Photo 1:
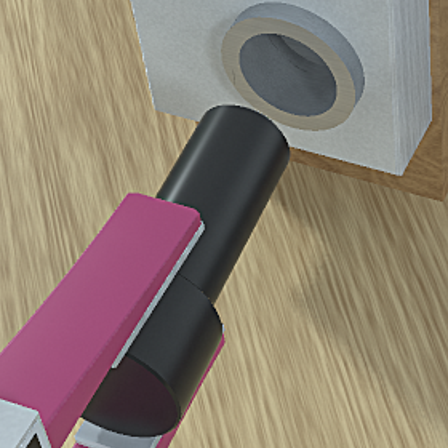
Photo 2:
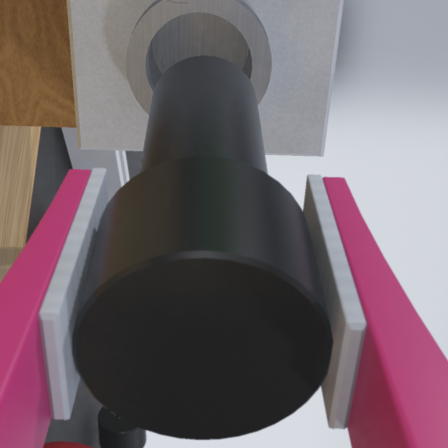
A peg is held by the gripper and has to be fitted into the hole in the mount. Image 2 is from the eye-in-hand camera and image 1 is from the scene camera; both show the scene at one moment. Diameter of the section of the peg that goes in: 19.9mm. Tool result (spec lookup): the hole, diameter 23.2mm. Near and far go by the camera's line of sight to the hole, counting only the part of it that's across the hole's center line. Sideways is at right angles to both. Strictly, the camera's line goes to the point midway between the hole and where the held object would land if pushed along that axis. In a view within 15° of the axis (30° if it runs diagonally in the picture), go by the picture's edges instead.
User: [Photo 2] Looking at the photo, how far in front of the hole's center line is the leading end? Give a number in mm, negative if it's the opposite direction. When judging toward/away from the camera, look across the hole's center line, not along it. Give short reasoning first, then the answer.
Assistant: Photo 2: leading end at (204, 103), hole at (198, 67)
Photo 1: leading end at (247, 136), hole at (287, 75)
Let g be the gap along the axis, d the offset away from photo 2's camera, and s the offset to the right in photo 2
s ≈ 1.6 mm
In photo 2 it looks 6.7 mm out along the axis: 0.29 g + 0.96 d - 0.02 s = 6.7
In photo 1 it looks 15.0 mm out along the axis: 0.77 g - 0.28 d - 0.58 s = 15.0
Solving: g = 20.9 mm, d = 0.7 mm
Answer: -0.7
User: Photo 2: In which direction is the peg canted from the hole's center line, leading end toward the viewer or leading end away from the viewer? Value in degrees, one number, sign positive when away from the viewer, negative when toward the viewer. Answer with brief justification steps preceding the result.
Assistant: Leading end at (204, 103)
50 mm back along its center line: (203, 261)
If it were straight, that would be at (197, 239)
The difference has a component of 21.6 px away from the viewer
At about 6.59 px/mm, that's 21.6 / 6.59 = 3.3 mm
Its back end leans asin(3.3 / 50) = 4° that way, so its leading end points toward the viewer
Answer: -4
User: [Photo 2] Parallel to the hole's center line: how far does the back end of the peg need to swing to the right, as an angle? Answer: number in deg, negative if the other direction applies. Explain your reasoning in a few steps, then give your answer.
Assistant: Leading end at (204, 103)
50 mm back along its center line: (203, 261)
If it were straight, that would be at (197, 239)
The difference has a component of 6.9 px to the right
At about 7.8 px/mm, that's 6.9 / 7.8 = 0.9 mm
Its back end leans asin(0.9 / 50) = 1° that way, so its leading end points to the left
Answer: -1
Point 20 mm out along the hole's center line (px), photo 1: (247, 137)
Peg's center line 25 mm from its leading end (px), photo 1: (200, 222)
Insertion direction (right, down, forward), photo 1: [0.36, -0.71, 0.60]
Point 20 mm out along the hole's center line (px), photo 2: (196, 98)
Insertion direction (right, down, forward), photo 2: [0.03, -0.52, 0.86]
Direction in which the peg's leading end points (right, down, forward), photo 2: [0.01, -0.57, 0.82]
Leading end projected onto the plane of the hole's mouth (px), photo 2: (205, 70)
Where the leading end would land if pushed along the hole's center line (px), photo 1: (289, 71)
